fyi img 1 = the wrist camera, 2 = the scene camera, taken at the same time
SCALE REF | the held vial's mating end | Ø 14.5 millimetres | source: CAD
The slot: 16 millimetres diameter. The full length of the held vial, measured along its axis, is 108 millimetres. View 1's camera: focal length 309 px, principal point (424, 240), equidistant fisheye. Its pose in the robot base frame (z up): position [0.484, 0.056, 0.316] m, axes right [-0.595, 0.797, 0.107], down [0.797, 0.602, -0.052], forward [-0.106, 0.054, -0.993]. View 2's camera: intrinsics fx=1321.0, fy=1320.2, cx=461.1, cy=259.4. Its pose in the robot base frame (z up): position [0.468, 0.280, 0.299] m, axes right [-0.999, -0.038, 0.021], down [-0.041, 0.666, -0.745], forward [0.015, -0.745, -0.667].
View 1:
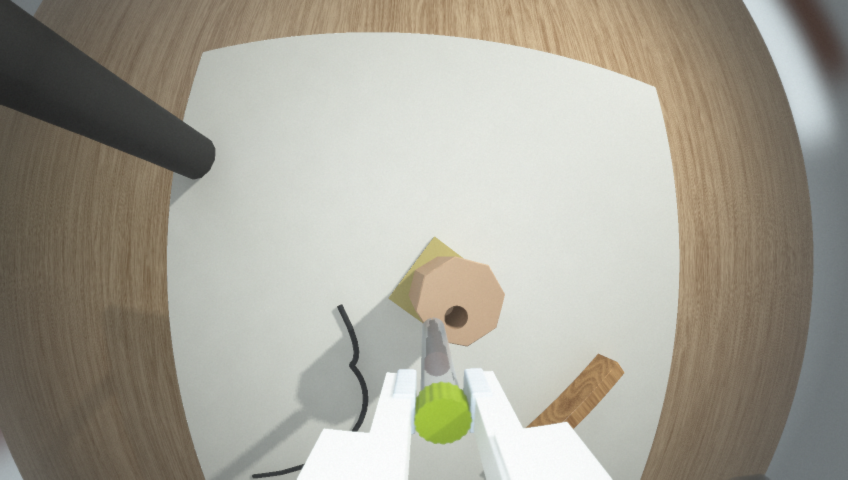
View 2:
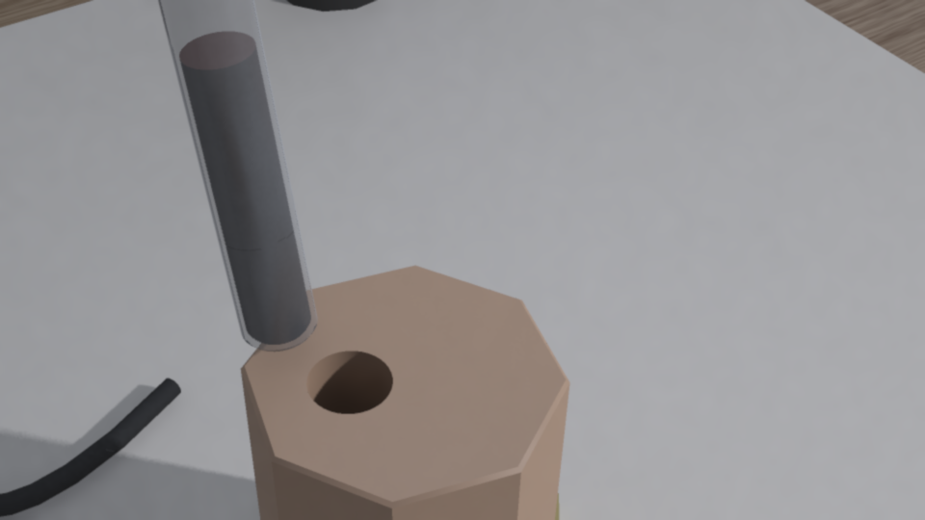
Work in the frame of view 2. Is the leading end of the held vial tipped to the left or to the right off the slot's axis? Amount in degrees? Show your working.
Leading end at (280, 328)
50 mm back along its center line: (229, 101)
If it were straight, that would be at (258, 110)
The difference has a component of 29.2 px to the left
At about 6.17 px/mm, that's 29.2 / 6.17 = 4.7 mm
Its back end leans asin(4.7 / 50) = 5° that way, so its leading end points to the right
Final answer: Right, 5 deg
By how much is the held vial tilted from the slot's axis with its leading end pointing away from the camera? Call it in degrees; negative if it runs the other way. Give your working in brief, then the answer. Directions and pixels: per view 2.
If it were straight, the held vial would be seen about 46° from end-on
It's seen about 50° from end-on
Its back end leans 50 - 46 = 4° further from the camera, so its leading end points nearer to the camera
Final answer: -4
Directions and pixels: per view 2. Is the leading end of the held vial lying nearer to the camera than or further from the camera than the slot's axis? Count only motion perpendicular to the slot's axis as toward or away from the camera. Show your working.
View 2: leading end at (280, 328), slot at (349, 381)
View 1: leading end at (433, 328), slot at (456, 317)
Let g be the gap along the axis, d the offset away from view 2's camera, and s the offset to the right in view 2
s ≈ -12.1 mm
In view 2 it looks 10.8 mm out along the axis: 0.68 g + 0.73 d + 0.03 s = 10.8
In view 1 it looks -6.0 mm out along the axis: 0.29 g - 0.92 d - 0.28 s = -6.0
Solving: g = 4.1 mm, d = 11.5 mm
Final answer: Further
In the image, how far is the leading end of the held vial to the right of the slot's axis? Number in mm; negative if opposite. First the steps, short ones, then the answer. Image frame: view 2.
Leading end at (280, 328), slot at (349, 381)
Gap along the axis ≈ 4.0 mm
Pushed straight in, it lands at (281, 343)
Its miss has a component of 65.1 px to the left
Scale that way ≈ 5.37 px/mm
Offset = 65.1 / 5.37 = 12.1 mm
Final answer: -12.1
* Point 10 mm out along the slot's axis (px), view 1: (459, 320)
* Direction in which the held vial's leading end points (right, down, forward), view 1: [0.00, 0.00, 1.00]
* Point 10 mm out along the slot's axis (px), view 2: (347, 343)
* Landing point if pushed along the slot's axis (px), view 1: (432, 326)
